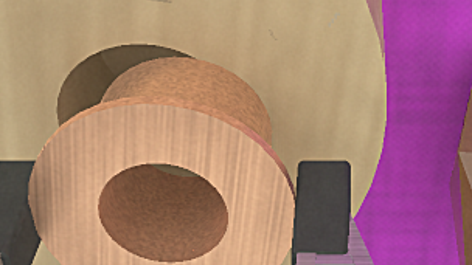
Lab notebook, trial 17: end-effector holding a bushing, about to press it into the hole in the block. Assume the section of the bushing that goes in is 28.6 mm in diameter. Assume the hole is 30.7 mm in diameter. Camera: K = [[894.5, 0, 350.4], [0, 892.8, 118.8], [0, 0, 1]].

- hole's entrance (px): (151, 123)
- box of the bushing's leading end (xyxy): [98, 57, 272, 198]
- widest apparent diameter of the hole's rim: 190 px
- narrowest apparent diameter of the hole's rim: 146 px
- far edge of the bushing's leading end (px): (167, 195)
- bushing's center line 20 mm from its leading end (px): (164, 210)
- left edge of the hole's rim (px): (57, 99)
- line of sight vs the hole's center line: 38°

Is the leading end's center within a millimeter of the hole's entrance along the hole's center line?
yes
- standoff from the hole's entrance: 0.6 mm
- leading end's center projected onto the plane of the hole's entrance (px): (186, 129)

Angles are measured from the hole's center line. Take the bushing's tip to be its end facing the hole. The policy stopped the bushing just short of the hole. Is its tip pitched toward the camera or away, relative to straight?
Its tip is pitched away from the camera.

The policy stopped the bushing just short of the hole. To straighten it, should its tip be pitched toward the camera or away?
Its tip should be pitched toward the camera.

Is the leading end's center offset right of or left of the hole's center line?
right

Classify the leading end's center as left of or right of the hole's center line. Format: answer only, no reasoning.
right
